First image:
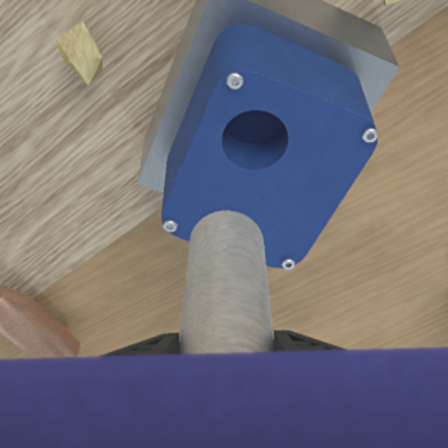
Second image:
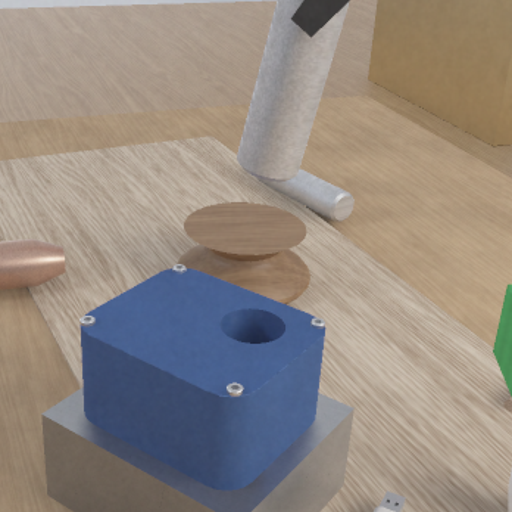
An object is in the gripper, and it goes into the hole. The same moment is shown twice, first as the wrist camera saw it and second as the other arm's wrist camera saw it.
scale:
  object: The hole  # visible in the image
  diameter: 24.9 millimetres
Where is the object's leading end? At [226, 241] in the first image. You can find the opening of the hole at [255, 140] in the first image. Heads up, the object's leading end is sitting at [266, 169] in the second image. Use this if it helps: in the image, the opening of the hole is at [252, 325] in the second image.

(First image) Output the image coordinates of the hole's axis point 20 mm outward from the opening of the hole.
[257, 170]

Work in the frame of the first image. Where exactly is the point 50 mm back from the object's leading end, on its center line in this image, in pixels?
[226, 337]

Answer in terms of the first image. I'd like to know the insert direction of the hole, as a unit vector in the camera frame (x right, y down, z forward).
[-0.02, -0.70, 0.72]

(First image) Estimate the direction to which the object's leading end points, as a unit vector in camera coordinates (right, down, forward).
[-0.01, -0.55, 0.84]

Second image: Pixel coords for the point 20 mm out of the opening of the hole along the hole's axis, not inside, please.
[255, 278]

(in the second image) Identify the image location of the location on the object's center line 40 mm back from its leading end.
[296, 61]

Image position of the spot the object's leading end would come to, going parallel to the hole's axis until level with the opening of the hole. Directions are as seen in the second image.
[256, 310]

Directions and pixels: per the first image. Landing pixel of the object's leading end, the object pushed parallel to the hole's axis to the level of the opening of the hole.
[224, 143]

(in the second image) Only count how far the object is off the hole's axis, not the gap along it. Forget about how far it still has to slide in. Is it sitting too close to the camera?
No

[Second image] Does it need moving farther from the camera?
No.

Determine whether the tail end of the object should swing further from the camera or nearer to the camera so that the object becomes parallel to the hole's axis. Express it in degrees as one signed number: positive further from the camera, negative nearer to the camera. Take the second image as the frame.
1

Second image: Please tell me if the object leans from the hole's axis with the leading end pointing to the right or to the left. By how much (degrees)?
Left, 11°

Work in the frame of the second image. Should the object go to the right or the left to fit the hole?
It should go to the left.

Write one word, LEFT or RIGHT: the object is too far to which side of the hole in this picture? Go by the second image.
RIGHT
